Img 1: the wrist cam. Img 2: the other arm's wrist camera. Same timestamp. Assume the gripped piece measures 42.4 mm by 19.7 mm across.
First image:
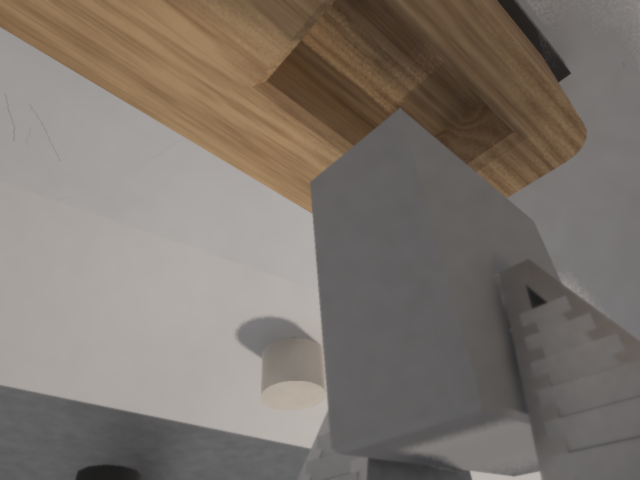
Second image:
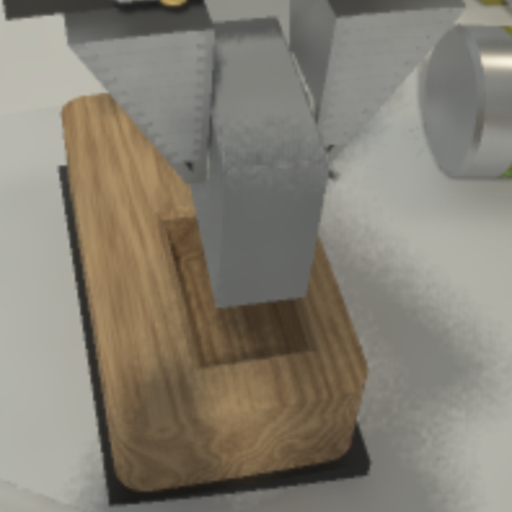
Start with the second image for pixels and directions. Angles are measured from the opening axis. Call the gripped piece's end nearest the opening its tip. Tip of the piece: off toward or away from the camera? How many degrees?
Away, 6°
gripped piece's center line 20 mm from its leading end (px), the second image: (247, 168)
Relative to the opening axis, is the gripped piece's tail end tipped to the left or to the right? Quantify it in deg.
right, 2°
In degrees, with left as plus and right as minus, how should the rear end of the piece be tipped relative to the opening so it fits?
+2°
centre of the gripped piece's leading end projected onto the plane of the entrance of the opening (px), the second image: (238, 293)
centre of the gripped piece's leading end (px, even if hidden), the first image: (430, 200)
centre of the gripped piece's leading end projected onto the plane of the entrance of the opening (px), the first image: (414, 127)
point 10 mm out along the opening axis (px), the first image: (402, 142)
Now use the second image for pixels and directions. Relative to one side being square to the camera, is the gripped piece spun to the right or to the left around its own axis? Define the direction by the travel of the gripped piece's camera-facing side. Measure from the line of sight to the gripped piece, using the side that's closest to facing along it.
right
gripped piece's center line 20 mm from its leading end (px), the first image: (457, 294)
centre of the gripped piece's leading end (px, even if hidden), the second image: (242, 228)
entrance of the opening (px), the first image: (397, 113)
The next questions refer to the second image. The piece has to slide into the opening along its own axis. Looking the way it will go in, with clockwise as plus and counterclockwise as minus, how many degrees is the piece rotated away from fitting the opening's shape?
+2°
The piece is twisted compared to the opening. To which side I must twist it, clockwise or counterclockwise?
Counterclockwise
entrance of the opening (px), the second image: (233, 276)
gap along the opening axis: 0.022 m
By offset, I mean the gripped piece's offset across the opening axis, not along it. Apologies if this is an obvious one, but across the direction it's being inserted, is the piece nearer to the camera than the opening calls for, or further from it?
nearer
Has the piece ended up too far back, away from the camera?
No
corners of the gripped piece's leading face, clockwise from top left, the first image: (315, 178), (398, 110), (528, 218), (451, 260)
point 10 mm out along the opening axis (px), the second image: (234, 248)
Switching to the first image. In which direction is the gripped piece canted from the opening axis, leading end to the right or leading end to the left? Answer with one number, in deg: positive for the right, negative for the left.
-3
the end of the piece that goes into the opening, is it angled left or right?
left
